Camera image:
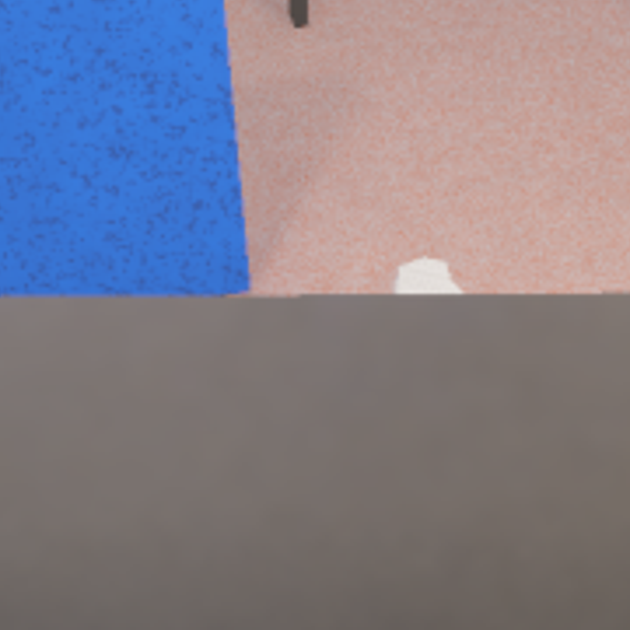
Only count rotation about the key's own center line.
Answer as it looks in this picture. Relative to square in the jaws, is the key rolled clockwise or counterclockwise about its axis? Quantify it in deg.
clockwise, 15 deg
